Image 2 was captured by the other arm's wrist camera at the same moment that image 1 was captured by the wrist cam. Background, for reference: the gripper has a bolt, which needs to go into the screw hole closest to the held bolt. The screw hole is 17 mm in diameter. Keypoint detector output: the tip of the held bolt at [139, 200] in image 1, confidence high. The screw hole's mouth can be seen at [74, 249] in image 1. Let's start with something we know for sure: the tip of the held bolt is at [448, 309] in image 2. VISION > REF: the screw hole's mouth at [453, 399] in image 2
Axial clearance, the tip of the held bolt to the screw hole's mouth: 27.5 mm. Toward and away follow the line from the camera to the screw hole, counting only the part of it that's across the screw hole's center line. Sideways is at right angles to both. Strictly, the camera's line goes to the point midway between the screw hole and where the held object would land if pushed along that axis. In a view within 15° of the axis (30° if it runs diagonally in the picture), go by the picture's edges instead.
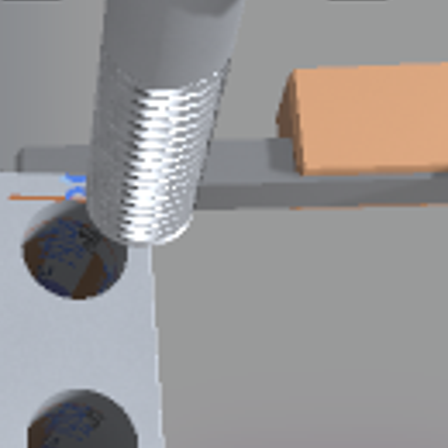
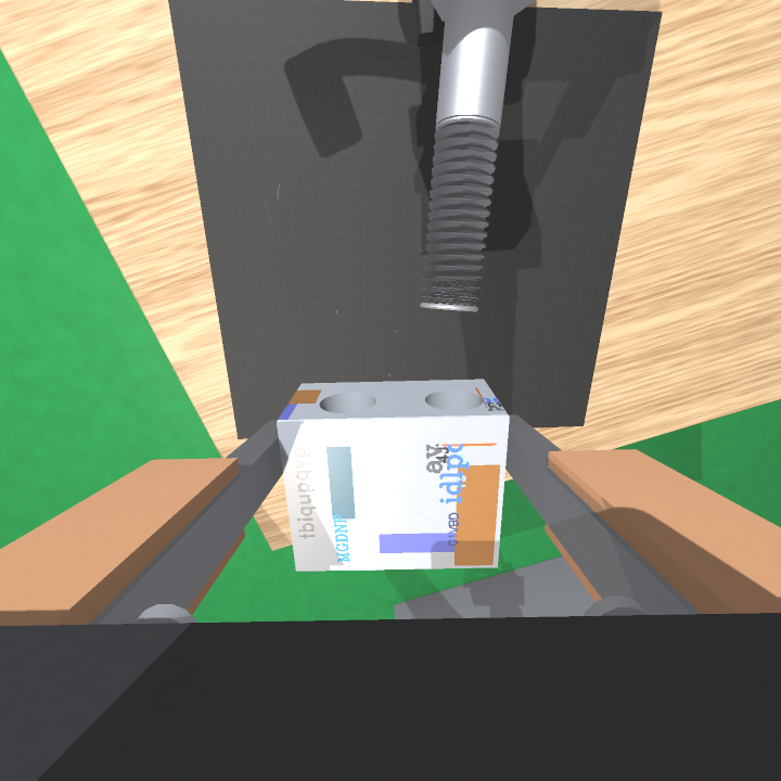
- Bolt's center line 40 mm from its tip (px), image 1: [166, 47]
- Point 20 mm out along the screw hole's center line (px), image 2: [455, 333]
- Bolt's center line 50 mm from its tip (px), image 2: [470, 97]
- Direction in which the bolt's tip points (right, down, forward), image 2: [-0.07, 0.97, 0.21]
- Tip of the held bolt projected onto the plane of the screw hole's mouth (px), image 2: [446, 405]
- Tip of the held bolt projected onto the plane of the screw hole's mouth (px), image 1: [102, 265]
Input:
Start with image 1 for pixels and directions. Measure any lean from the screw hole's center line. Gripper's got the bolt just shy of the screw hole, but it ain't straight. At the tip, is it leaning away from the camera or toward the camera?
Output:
Toward
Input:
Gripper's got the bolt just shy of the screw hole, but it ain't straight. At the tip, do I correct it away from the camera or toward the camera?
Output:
Away
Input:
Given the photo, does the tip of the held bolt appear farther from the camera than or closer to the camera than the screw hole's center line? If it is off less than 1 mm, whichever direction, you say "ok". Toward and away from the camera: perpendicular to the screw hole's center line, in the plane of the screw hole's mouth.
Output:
ok
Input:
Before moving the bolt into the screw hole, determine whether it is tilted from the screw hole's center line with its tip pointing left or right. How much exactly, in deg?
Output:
Right, 9.1°
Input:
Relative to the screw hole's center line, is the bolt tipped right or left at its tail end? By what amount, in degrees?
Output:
Left, 9.1°
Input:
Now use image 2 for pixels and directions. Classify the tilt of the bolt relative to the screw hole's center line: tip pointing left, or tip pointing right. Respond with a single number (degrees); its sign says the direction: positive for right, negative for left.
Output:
-4.6
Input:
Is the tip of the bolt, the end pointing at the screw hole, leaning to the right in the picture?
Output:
No
